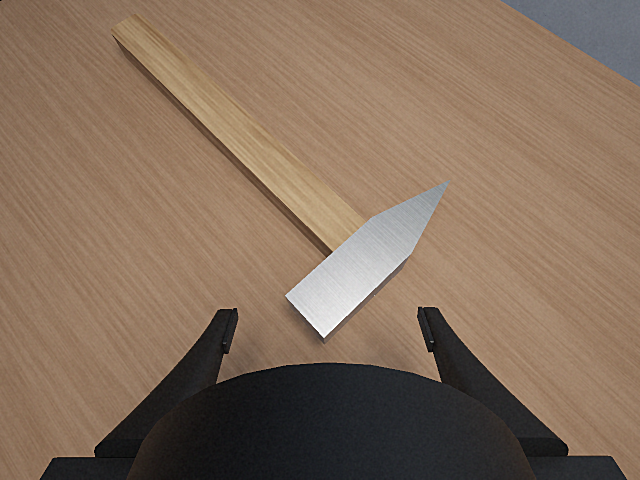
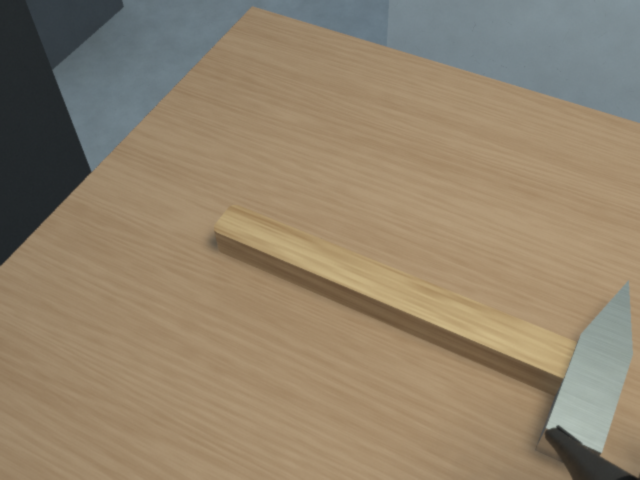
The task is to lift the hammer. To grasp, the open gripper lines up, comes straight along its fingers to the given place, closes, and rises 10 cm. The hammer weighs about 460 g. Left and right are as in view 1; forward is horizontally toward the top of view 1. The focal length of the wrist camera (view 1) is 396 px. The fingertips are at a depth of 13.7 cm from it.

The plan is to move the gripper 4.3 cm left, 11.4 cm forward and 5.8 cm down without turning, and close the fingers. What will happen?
It swings in the fingers, since they grip too far from its center of mass.

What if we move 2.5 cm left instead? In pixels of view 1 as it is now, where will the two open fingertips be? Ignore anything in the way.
(166, 313) and (345, 311)

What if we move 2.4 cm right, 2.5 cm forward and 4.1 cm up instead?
(301, 192) and (531, 189)
